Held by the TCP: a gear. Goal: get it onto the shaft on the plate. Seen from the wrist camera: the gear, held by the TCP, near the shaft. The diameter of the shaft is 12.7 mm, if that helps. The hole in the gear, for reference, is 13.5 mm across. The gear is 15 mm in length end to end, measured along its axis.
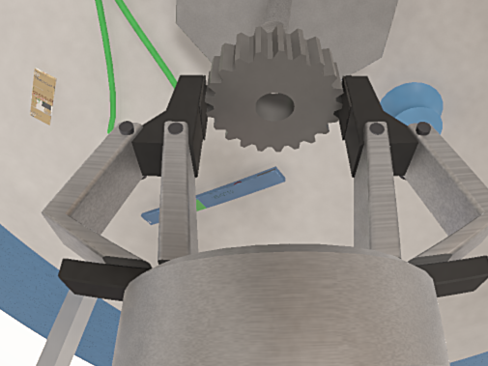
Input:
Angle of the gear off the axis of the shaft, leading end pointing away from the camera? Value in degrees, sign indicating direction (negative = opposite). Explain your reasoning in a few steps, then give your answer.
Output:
Leading end at (273, 79)
10 mm back along its center line: (274, 98)
If it were straight, that would be at (270, 95)
The difference has a component of 2.5 px farther from the camera
At about 2.34 px/mm, that's 2.5 / 2.34 = 1.1 mm
Its tail end leans asin(1.1 / 10) = 6° that way, so its leading end points closer to the camera
Answer: -6

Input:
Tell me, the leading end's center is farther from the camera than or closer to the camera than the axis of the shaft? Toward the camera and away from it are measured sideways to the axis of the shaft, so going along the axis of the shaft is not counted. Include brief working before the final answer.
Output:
Leading end at (273, 79), shaft at (273, 32)
Gap along the axis ≈ 41.6 mm
Pushed straight on, it lands at (282, 30)
Its miss has a component of 4.1 px closer to the camera
Scale that way ≈ 1.96 px/mm
Offset = 4.1 / 1.96 = 2.1 mm
Answer: closer

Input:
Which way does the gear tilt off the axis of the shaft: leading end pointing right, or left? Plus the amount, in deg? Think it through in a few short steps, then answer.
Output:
Leading end at (273, 79)
10 mm back along its center line: (274, 98)
If it were straight, that would be at (270, 95)
The difference has a component of 4.0 px right
At about 2.87 px/mm, that's 4.0 / 2.87 = 1.4 mm
Its tail end leans asin(1.4 / 10) = 8° that way, so its leading end points left
Answer: left, 8°

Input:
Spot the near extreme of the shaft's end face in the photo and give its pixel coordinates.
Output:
(276, 20)

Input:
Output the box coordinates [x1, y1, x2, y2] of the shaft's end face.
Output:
[260, 20, 287, 45]

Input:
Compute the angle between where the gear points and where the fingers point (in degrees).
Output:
0°

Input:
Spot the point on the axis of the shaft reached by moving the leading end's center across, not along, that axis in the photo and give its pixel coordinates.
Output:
(263, 82)

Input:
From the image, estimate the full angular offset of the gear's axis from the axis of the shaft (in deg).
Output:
10°
